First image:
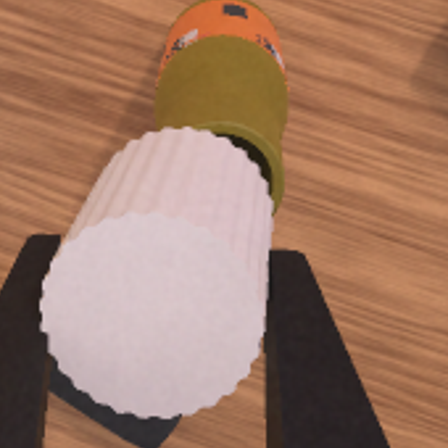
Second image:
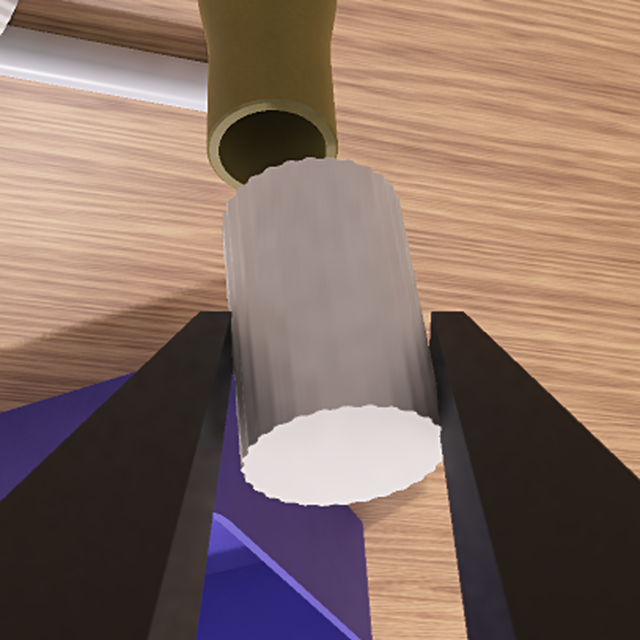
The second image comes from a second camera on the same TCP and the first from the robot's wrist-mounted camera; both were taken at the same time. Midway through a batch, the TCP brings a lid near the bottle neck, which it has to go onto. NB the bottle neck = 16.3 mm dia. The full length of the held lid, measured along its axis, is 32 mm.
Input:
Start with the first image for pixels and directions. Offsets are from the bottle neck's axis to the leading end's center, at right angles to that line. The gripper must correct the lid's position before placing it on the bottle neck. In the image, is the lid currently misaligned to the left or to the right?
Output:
To the left
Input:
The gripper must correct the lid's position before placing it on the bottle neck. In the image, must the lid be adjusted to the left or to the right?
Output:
To the right
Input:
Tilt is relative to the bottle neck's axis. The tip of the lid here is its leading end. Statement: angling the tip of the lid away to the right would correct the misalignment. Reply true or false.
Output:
false
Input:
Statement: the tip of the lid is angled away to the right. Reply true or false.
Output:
true
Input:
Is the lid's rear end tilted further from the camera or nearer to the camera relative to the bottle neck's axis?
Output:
Nearer
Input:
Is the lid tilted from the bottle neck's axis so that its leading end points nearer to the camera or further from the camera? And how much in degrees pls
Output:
3 deg further
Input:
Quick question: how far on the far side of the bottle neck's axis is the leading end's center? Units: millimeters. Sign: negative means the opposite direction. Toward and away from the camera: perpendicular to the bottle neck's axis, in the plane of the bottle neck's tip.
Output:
0
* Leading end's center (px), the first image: (181, 213)
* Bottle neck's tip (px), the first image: (219, 183)
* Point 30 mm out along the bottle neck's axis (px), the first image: (216, 282)
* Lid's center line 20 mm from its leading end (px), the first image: (162, 273)
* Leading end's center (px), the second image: (311, 220)
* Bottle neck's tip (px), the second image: (272, 152)
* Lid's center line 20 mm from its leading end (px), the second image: (331, 362)
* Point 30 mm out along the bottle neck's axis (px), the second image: (279, 346)
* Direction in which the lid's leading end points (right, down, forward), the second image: [-0.12, -0.83, 0.54]
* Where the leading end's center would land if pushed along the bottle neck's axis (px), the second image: (307, 151)
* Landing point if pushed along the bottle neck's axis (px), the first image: (184, 179)
